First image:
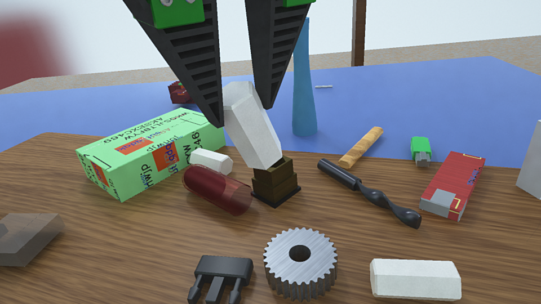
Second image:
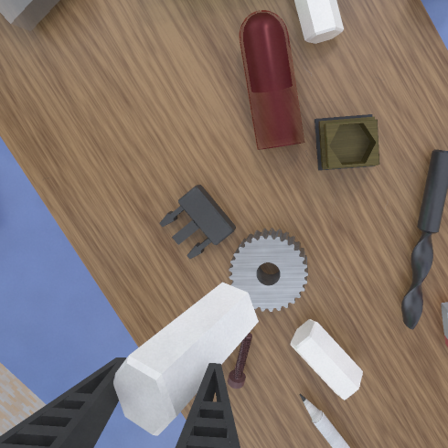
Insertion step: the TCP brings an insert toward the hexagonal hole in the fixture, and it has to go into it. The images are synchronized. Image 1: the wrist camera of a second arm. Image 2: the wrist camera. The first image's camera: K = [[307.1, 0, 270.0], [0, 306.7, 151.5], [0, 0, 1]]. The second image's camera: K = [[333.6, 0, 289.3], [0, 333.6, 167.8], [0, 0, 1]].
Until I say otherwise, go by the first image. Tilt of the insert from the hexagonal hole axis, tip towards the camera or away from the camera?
Away
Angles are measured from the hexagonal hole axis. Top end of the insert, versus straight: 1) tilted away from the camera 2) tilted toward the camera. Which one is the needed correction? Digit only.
1
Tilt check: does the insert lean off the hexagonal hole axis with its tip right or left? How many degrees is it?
Right, 15°
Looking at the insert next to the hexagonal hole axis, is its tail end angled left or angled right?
Left
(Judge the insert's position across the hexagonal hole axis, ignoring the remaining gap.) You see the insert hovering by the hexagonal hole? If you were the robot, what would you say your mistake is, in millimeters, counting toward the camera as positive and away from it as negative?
+81.6 mm
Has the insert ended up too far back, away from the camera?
No
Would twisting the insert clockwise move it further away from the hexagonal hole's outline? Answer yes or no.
Yes
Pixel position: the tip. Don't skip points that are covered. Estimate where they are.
(265, 156)
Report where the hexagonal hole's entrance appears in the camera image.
(272, 161)
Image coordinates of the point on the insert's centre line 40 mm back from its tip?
(236, 102)
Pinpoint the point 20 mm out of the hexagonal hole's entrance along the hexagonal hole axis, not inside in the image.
(270, 140)
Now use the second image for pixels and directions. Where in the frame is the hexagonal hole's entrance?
(352, 144)
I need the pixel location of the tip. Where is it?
(234, 308)
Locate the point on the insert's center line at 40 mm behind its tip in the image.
(156, 383)
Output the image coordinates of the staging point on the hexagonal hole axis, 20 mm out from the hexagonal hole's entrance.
(359, 145)
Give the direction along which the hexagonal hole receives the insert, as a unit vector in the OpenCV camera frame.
[0.04, -0.10, 0.99]
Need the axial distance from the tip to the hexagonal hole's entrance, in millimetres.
51.7 mm
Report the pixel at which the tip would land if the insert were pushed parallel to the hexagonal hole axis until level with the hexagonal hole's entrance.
(253, 259)
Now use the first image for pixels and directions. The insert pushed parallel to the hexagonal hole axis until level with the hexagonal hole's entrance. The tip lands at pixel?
(273, 225)
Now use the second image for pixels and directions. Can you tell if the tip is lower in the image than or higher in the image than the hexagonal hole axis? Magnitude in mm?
Lower, 62.6 mm
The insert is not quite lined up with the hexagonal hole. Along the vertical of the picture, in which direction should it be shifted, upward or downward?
Upward
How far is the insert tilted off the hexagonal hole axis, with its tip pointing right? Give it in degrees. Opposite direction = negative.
+21
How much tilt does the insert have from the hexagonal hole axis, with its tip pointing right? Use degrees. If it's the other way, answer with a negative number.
+21
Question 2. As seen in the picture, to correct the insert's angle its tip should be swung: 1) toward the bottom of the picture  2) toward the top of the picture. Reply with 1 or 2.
1
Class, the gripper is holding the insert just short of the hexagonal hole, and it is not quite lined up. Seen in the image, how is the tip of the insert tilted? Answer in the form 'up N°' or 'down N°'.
up 3°
